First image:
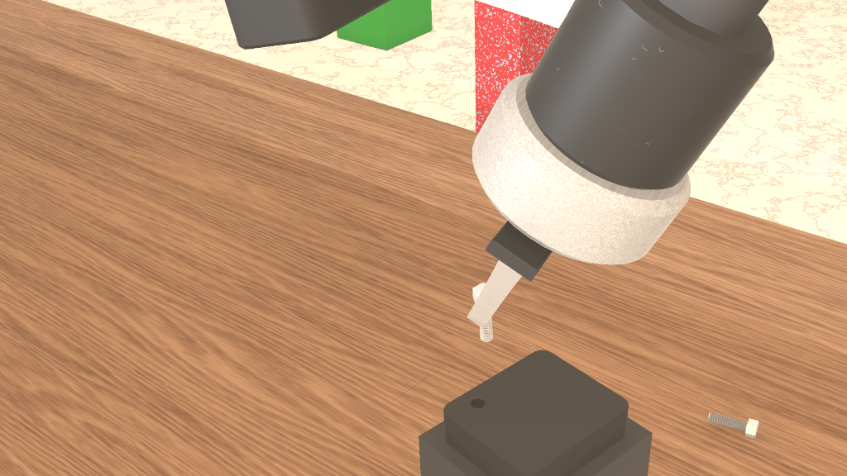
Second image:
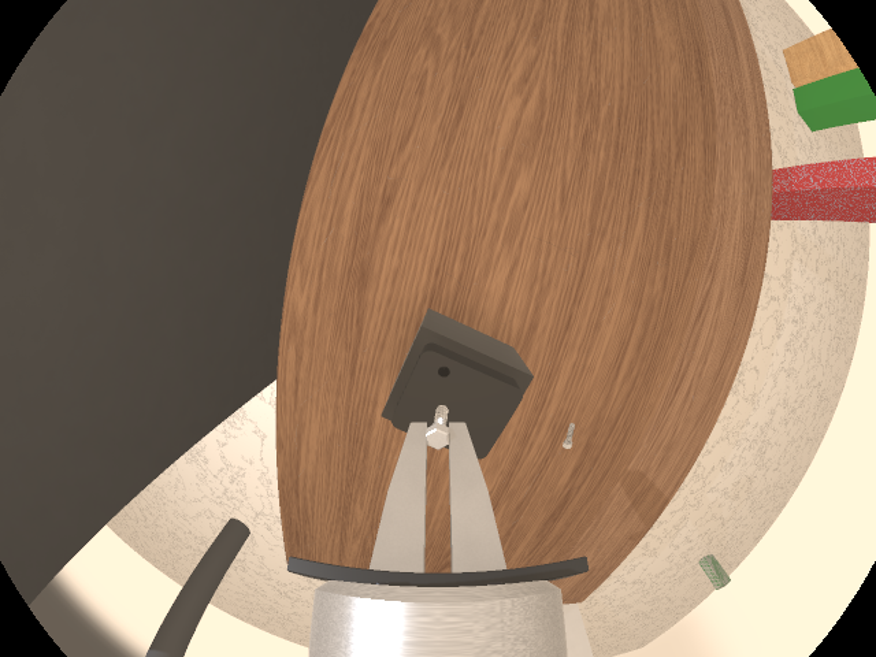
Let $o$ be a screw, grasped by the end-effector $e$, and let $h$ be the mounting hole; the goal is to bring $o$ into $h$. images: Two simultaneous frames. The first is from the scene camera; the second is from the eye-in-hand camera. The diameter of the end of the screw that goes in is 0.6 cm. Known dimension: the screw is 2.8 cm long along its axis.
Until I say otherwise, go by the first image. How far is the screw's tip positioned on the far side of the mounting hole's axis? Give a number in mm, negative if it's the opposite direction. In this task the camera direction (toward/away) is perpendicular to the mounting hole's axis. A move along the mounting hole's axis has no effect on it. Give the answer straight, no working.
-2.0
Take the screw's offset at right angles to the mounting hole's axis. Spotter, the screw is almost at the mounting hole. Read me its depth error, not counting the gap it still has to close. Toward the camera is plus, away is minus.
+2.0 mm
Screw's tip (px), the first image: [486, 337]
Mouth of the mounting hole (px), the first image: [477, 402]
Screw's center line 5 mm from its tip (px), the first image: [486, 329]
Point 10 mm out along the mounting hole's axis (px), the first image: [477, 386]
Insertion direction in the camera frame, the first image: [0.03, 0.86, 0.52]
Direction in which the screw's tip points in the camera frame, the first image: [0.07, 0.83, 0.55]
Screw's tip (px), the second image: [442, 410]
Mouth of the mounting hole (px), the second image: [443, 372]
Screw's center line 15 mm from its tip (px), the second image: [439, 425]
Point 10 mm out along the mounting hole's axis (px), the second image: [443, 378]
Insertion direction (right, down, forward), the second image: [0.03, -0.22, 0.97]
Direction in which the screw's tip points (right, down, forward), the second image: [0.09, -0.21, 0.97]
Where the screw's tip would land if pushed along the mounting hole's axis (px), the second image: [443, 379]
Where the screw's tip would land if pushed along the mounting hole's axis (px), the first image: [486, 405]
